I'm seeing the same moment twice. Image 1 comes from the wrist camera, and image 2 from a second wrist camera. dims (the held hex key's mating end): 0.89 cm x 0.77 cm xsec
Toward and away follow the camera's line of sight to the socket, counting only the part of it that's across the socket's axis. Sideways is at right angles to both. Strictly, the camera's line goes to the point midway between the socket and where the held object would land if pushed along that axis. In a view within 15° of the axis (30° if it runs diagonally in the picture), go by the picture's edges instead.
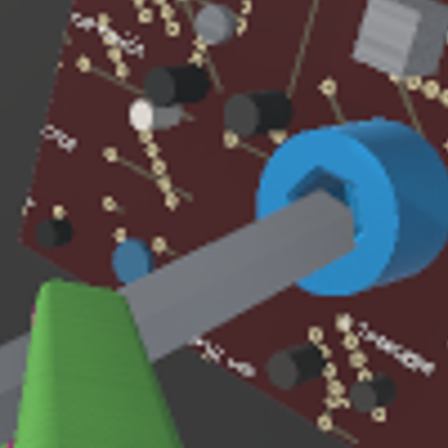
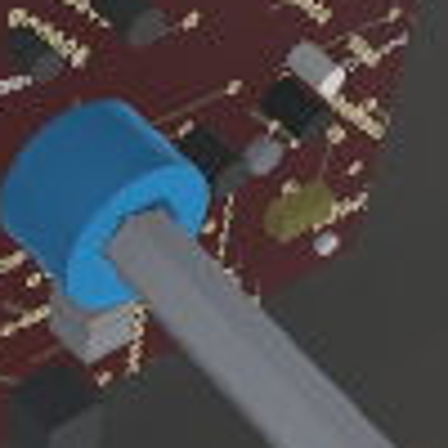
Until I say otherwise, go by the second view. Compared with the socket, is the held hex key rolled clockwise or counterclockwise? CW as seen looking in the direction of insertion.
Clockwise

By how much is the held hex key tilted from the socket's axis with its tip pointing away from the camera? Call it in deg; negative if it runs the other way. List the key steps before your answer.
If it were straight, the held hex key would be seen about 60° from end-on
It's seen about 52° from end-on
Its tail end leans 60 - 52 = 8° toward the camera, so its tip points away from the camera
Answer: 8

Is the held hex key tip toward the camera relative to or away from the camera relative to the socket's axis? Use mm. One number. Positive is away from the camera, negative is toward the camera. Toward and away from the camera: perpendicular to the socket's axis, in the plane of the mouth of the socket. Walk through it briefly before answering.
The second view: tip at (136, 238), socket at (139, 238)
The first view: tip at (326, 226), socket at (325, 213)
Let g be the gap along the axis, d the offset away from the second view's camera, and s the offset downward in the second view
s ≈ 0.2 mm
In the second view it looks -0.2 mm out along the axis: 0.87 g + 0.5 d = -0.2
In the first view it looks 1.4 mm across the axis (down is positive): -1.0 d + 0.03 s = 1.4
Solving: g = 0.6 mm, d = -1.4 mm
Answer: -1.4
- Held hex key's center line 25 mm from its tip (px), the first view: (201, 291)
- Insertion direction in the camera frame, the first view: [0.69, -0.14, 0.71]
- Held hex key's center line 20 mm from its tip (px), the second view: (245, 354)
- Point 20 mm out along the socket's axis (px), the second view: (261, 357)
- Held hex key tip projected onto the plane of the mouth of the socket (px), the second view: (132, 234)
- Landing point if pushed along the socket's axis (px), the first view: (329, 225)
